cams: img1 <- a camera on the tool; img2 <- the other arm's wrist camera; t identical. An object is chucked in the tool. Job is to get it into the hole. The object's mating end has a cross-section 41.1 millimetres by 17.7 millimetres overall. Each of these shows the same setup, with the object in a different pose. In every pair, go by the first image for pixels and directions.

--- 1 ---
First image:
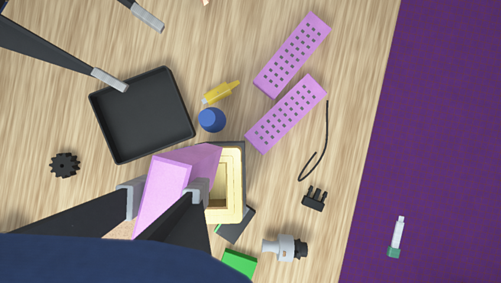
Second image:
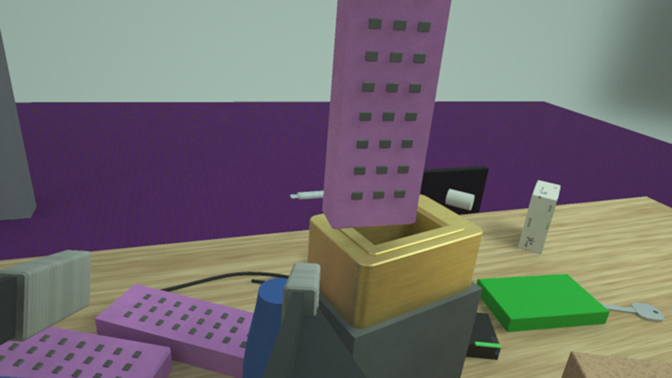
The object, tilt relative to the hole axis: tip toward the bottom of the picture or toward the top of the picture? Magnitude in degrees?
0°

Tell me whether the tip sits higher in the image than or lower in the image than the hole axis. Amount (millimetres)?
Higher, 23.2 mm

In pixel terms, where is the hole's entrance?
(215,185)

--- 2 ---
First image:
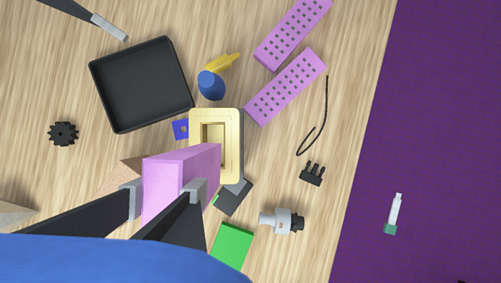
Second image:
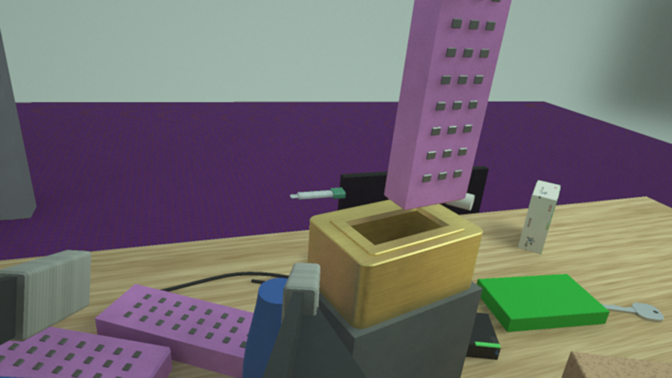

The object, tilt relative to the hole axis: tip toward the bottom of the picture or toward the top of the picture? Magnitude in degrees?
Up, 1°

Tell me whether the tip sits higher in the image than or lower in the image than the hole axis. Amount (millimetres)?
Lower, 17.1 mm

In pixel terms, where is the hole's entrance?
(212,145)

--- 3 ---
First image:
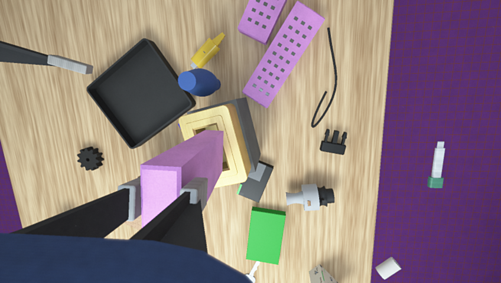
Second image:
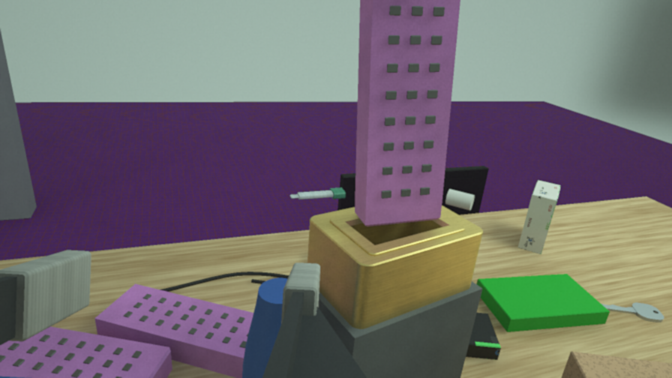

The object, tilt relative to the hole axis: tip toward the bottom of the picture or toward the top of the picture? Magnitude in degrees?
Down, 2°

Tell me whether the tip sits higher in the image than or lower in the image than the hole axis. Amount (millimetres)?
Lower, 0.7 mm

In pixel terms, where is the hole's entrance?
(211,149)

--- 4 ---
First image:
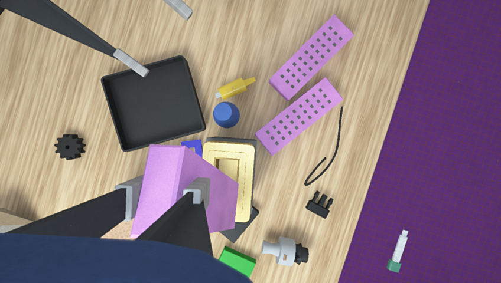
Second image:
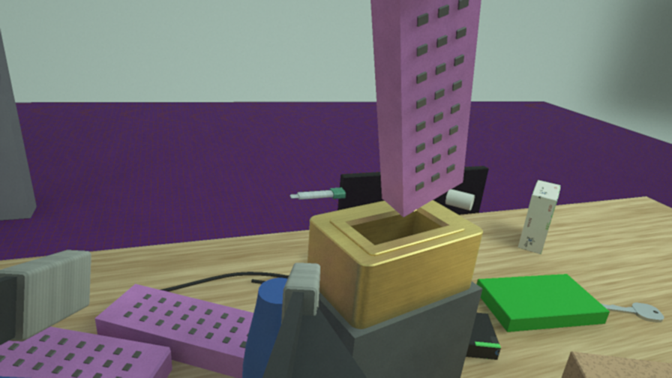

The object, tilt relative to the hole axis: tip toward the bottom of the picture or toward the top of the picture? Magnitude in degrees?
Down, 20°

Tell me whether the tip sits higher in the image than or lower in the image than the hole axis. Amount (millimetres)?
Lower, 19.6 mm

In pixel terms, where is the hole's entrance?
(225,181)

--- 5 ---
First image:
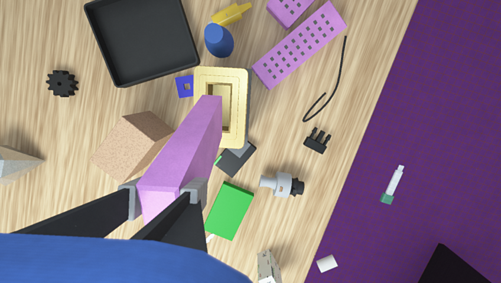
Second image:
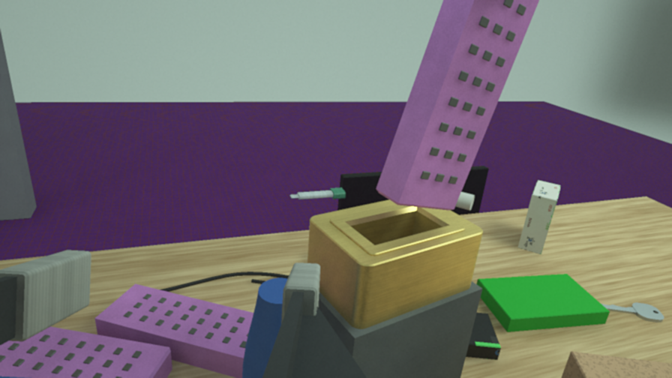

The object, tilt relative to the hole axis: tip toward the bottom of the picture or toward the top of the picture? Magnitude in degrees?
Up, 15°

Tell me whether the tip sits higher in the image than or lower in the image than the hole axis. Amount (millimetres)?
Lower, 6.4 mm

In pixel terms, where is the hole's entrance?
(218,108)
